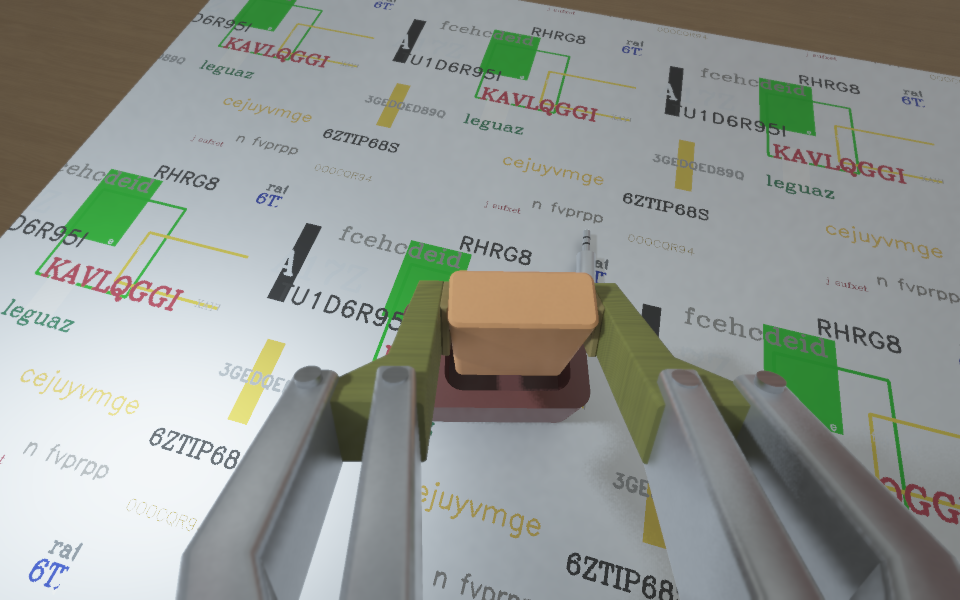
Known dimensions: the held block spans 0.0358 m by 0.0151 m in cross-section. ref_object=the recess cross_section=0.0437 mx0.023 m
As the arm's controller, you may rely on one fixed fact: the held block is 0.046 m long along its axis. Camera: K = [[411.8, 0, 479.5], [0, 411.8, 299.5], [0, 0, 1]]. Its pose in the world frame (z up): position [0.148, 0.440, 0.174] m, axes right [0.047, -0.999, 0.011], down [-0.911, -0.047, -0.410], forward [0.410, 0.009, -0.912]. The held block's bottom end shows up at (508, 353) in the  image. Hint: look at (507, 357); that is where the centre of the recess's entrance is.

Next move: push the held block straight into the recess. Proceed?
Yes. It's lined up and straight, so push it straight in.
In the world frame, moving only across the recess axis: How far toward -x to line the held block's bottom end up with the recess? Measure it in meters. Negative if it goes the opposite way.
0.0002
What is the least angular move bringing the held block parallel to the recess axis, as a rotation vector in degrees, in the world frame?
[0, 0, 0]
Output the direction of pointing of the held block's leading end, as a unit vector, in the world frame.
[-0.01, 0.00, -1.00]
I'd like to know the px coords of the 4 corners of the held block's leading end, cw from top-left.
(458, 334), (556, 335), (559, 373), (457, 372)
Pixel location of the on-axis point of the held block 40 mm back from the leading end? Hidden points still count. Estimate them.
(520, 307)
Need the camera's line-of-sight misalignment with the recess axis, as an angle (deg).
17°
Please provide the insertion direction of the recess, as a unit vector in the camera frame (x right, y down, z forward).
[-0.01, 0.41, 0.91]
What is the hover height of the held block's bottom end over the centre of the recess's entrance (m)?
0.0042 m
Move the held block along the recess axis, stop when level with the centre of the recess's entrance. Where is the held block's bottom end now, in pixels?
(507, 357)
